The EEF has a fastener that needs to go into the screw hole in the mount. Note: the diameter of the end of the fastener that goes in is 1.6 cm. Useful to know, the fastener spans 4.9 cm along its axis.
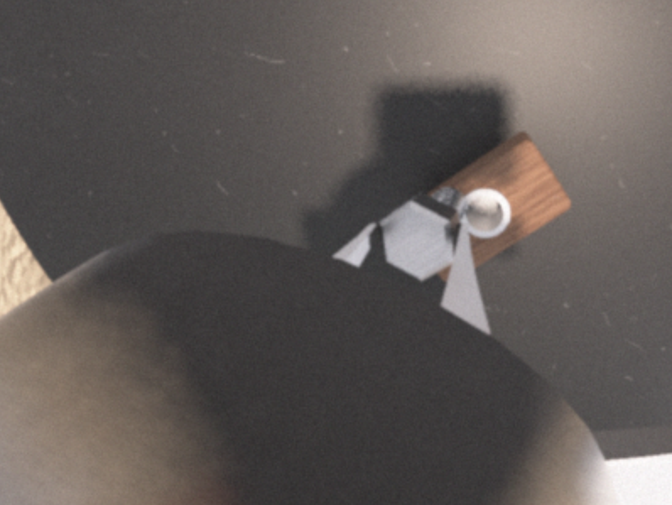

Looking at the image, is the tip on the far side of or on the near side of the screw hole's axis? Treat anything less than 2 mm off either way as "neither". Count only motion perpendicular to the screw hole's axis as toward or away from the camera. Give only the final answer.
Near side
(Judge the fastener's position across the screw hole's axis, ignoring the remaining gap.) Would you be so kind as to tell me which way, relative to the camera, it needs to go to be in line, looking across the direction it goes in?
Away from the camera
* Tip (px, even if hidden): (449, 204)
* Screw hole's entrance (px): (484, 214)
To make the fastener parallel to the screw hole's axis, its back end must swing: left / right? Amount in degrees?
9 degrees right
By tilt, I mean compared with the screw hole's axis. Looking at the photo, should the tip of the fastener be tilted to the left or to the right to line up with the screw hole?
To the left.
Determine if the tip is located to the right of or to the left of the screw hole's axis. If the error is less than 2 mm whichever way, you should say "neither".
Left
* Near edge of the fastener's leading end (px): (452, 188)
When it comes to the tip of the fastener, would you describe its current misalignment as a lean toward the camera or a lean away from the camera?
Toward
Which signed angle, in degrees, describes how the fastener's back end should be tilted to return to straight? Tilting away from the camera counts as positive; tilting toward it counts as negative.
-2°
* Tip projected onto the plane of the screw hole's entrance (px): (450, 201)
